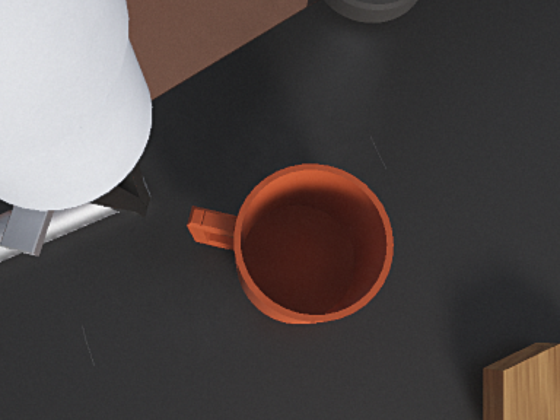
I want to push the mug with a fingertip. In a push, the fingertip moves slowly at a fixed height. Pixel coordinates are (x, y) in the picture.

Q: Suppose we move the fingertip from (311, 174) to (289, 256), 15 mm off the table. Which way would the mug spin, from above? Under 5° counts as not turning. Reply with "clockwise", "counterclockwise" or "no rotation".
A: no rotation
